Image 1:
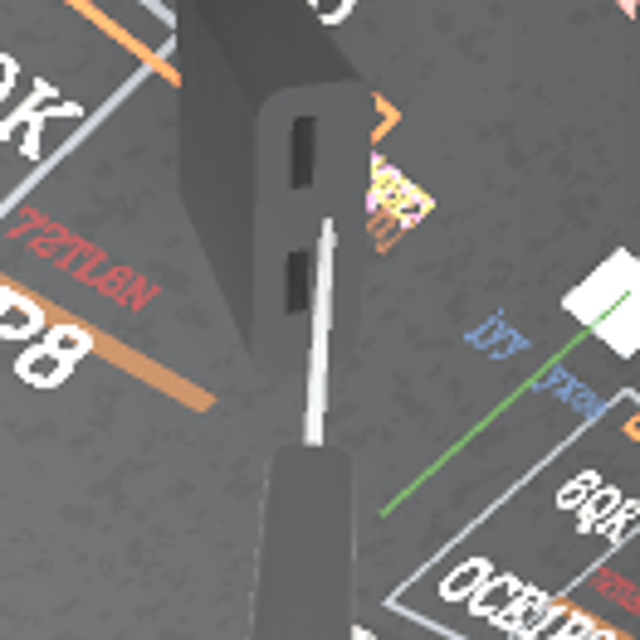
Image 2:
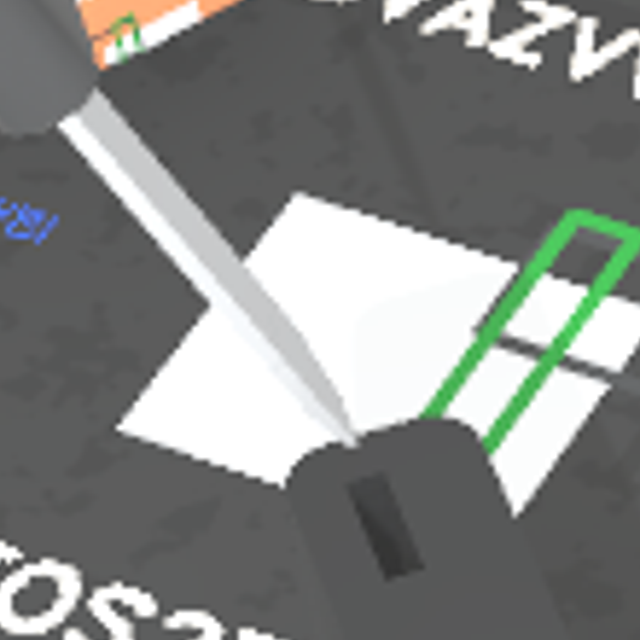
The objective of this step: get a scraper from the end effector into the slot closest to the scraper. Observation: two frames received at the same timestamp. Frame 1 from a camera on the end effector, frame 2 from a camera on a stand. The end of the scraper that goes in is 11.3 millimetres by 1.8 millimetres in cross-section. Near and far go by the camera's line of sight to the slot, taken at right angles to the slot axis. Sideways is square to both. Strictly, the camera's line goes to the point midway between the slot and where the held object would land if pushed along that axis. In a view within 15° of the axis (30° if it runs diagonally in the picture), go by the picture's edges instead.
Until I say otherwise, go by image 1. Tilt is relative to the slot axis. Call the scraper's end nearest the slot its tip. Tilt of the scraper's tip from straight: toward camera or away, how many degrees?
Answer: Away, 13°
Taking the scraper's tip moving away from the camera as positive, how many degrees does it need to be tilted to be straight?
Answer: -13°
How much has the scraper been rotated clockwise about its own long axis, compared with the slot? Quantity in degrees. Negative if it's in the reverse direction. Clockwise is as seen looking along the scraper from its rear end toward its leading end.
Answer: 3
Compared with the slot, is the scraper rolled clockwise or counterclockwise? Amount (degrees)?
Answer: 3° clockwise
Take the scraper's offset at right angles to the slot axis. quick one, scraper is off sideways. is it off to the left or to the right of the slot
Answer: to the left
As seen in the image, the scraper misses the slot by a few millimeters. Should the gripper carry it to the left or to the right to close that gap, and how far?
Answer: To the right, 3.3 mm
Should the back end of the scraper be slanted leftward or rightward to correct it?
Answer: It should be slanted rightward.
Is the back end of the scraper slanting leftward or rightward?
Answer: It slants leftward.
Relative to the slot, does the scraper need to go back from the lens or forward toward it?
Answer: Forward toward the lens, 1.8 mm.
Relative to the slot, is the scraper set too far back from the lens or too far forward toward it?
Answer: Too far back from the lens, 1.8 mm.
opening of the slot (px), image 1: (302, 152)
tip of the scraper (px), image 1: (326, 237)
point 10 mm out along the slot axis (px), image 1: (323, 187)
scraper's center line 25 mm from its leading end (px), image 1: (319, 340)
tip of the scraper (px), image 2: (346, 423)
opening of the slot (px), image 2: (384, 526)
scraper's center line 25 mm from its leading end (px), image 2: (210, 262)
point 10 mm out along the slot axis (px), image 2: (370, 455)
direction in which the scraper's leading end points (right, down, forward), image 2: [0.34, 0.50, 0.80]
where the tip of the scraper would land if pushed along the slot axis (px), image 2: (372, 554)
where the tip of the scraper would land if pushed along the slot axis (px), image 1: (289, 170)
